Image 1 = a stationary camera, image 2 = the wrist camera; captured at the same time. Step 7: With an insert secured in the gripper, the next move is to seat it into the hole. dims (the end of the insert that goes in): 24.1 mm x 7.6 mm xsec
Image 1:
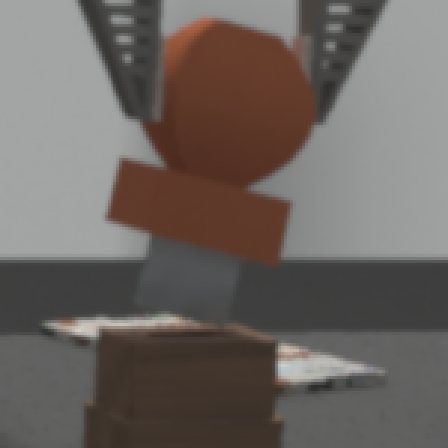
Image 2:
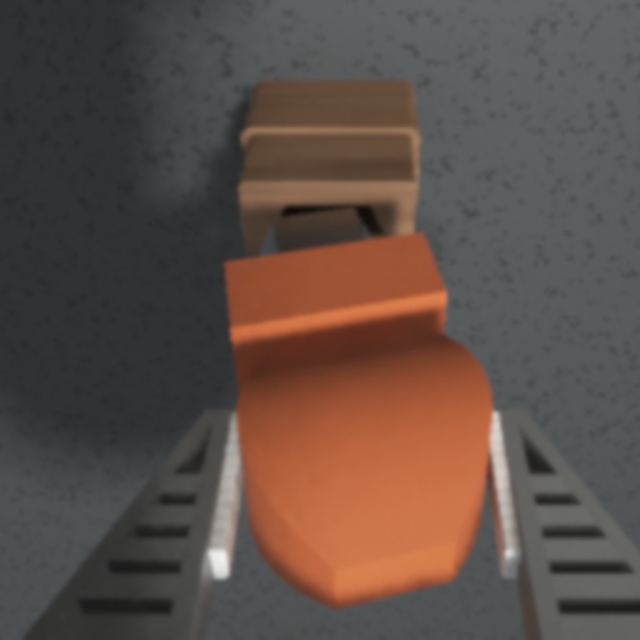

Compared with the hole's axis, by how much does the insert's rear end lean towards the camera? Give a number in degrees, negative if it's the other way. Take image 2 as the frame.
2

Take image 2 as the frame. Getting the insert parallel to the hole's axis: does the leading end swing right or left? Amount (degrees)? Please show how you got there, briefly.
Leading end at (314, 226)
50 mm back along its center line: (363, 437)
If it were straight, that would be at (294, 448)
The difference has a component of 68.0 px right
At about 6.42 px/mm, that's 68.0 / 6.42 = 10.6 mm
Its rear end leans asin(10.6 / 50) = 12° that way, so its leading end points left
Final answer: Right, 12 degrees

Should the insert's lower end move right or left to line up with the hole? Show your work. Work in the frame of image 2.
Leading end at (314, 226), hole at (328, 220)
Gap along the axis ≈ 4.0 mm
Pushed straight in, it lands at (315, 213)
Its miss has a component of 13.3 px left
Scale that way ≈ 4.54 px/mm
Offset = 13.3 / 4.54 = 2.9 mm
Final answer: Right
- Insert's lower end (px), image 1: (174, 314)
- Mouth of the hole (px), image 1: (187, 333)
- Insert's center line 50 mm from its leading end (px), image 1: (223, 108)
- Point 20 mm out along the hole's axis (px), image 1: (192, 248)
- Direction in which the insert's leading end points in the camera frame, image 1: [-0.25, 0.96, -0.14]
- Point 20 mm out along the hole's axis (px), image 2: (323, 289)
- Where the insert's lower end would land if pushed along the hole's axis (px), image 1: (173, 331)

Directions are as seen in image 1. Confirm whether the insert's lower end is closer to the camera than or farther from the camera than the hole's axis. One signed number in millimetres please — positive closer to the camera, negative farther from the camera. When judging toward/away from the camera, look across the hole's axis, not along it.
-0.5
